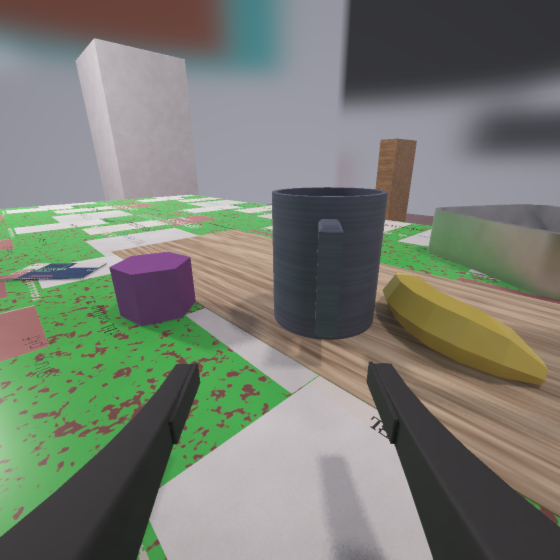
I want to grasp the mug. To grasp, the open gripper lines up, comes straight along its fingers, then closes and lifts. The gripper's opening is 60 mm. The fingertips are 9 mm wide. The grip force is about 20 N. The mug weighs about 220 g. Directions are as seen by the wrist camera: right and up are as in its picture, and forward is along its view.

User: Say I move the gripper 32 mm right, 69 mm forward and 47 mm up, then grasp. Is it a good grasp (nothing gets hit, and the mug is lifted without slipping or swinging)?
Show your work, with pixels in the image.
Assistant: Open fingertips: (284, 256) and (386, 255)
Their height above the table: 58 mm
Way in: clear.
The fingers overlap it by 27 mm from their tips.
Width at the pads: 11 mm
Once gripped, the pads press on it head-on.
Weight: about 220 g
Center of mass: (325, 267)
The pads can hold that.
Answer: Yes
